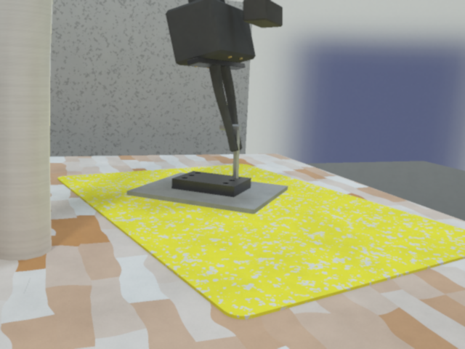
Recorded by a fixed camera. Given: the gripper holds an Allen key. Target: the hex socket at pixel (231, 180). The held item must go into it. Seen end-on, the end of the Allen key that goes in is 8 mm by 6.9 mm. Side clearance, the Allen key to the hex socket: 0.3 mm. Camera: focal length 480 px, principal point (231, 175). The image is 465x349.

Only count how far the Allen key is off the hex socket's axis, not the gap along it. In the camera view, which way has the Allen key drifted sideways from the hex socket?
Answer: To the right
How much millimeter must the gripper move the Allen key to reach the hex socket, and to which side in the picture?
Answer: 4.5 mm to the left
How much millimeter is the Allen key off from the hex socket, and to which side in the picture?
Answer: 4.5 mm to the right
